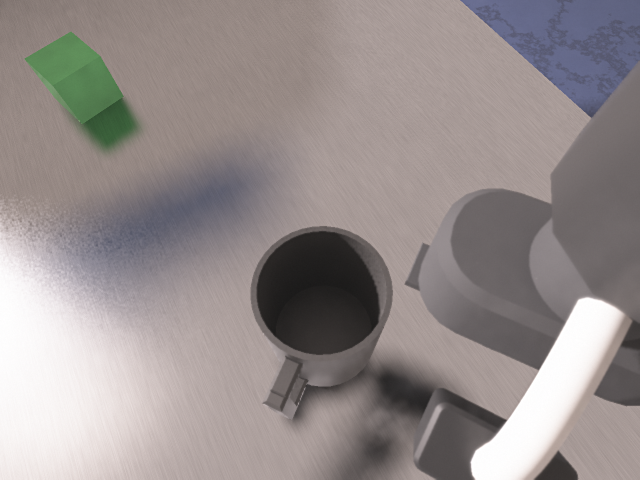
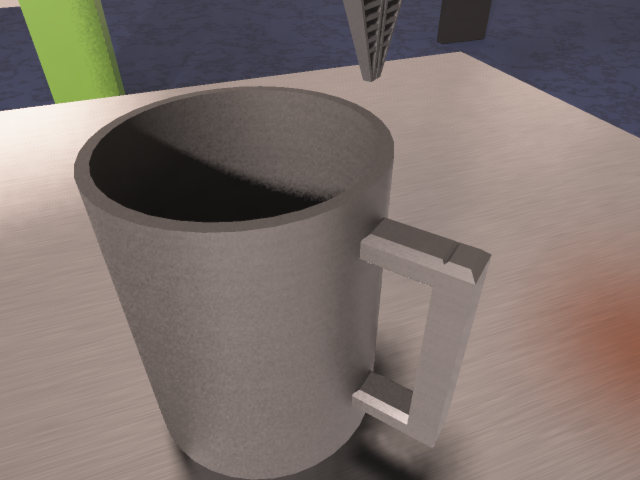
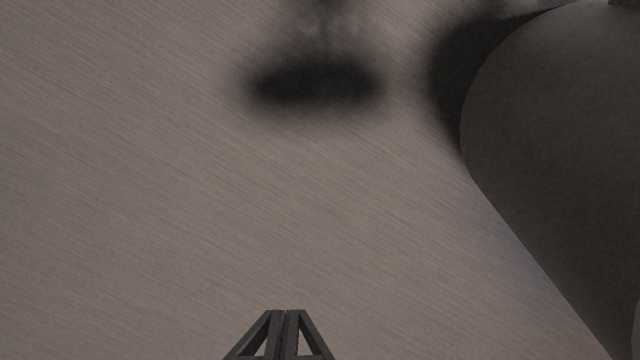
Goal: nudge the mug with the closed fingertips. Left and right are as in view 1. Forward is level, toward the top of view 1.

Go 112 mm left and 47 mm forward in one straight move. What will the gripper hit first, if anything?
The mug
